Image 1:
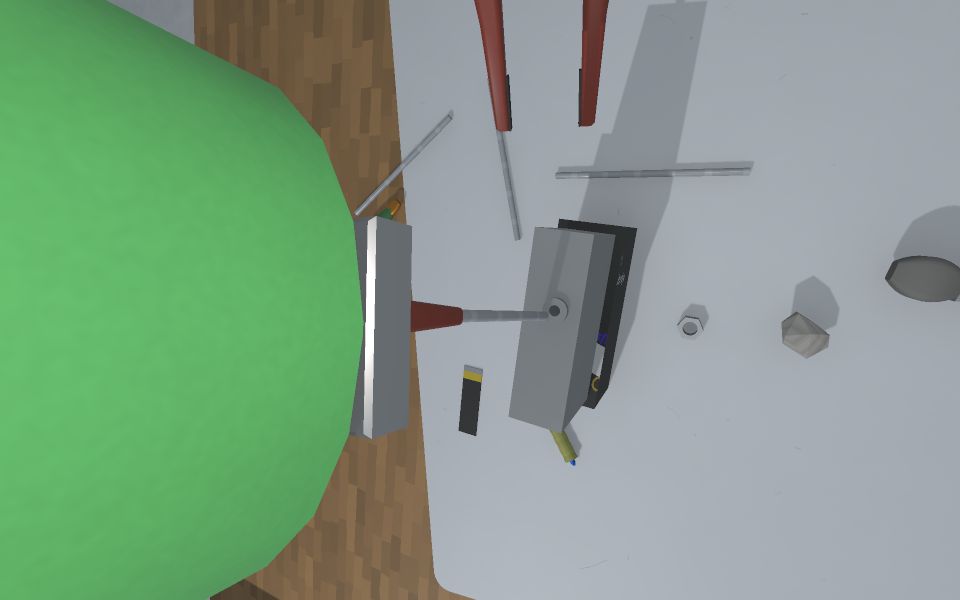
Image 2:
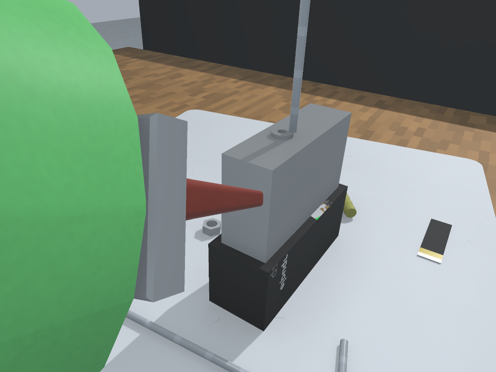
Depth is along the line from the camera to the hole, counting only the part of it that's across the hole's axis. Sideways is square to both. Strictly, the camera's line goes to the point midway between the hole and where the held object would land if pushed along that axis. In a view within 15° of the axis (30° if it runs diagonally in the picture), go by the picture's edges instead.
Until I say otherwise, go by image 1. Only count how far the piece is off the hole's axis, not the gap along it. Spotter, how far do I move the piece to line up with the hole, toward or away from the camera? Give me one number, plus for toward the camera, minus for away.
+6 mm
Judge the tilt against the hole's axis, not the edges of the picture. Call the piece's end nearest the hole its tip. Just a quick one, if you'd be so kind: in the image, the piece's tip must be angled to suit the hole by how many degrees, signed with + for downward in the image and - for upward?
-9°
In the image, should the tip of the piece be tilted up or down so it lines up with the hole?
up
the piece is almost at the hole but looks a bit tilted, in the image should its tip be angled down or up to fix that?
its tip should be angled up.
